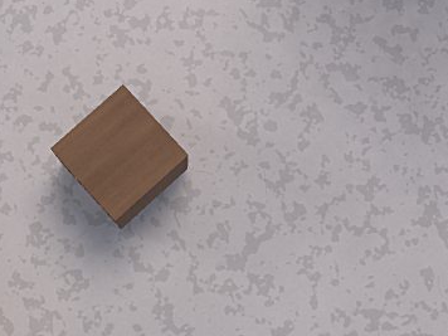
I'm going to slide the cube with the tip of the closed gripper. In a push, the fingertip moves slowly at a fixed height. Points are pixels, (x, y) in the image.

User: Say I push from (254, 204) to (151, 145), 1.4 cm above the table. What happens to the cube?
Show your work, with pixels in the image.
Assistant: In the image, it goes mostly left.
The center of mass is at (121, 159).
The push's line passes above the center of mass.
Pushing left, above the center of mass, turns it counterclockwise.
Answer: It slides, and turns counterclockwise by about 25° (seen from above).
